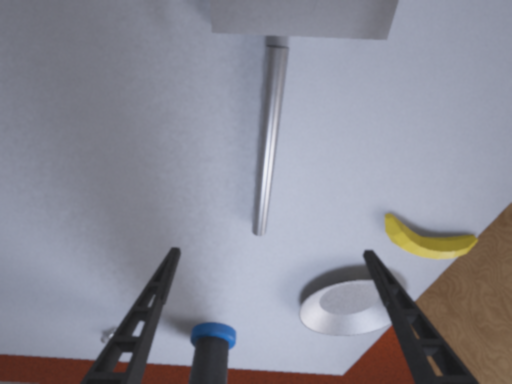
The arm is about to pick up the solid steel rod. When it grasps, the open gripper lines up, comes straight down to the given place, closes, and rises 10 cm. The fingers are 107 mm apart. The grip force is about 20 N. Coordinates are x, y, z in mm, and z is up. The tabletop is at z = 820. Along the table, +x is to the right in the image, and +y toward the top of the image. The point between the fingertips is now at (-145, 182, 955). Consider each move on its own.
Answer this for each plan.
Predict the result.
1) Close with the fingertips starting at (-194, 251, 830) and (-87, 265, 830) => It swings in the fingers, since they grip too far from its center of mass.
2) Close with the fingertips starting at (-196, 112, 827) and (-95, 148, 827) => It swings in the fingers, since they grip too far from its center of mass.
